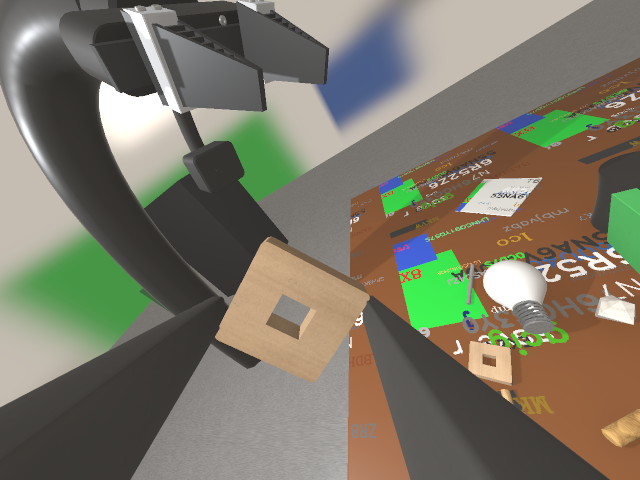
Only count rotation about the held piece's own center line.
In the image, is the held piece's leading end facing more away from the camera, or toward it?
Away
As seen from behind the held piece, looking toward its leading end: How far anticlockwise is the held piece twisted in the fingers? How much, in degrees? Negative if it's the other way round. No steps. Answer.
-29
